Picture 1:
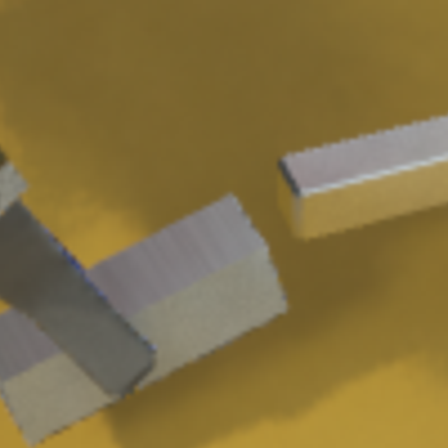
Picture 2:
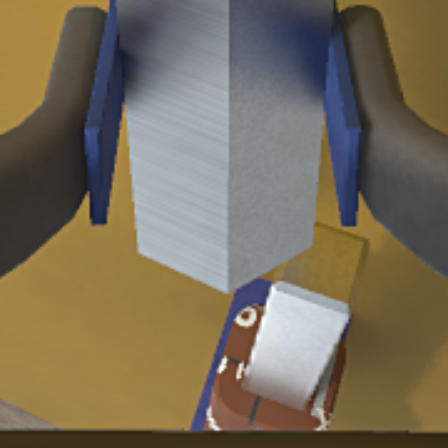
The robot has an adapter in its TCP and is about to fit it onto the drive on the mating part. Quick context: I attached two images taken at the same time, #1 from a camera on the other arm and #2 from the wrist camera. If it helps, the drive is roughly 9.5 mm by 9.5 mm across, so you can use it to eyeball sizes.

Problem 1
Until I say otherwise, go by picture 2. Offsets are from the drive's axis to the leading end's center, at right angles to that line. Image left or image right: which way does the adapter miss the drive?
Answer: Image left
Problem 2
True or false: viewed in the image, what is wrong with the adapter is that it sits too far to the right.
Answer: False
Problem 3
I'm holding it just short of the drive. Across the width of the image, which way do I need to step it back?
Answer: To the right.
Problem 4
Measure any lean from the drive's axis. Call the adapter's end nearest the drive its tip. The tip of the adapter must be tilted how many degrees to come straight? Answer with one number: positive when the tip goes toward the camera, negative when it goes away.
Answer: -10°
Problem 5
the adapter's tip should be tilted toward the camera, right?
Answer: no
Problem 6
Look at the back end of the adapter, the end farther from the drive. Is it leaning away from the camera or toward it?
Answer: Away
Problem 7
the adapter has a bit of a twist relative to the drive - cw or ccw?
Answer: cw
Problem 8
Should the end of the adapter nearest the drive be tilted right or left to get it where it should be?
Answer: left
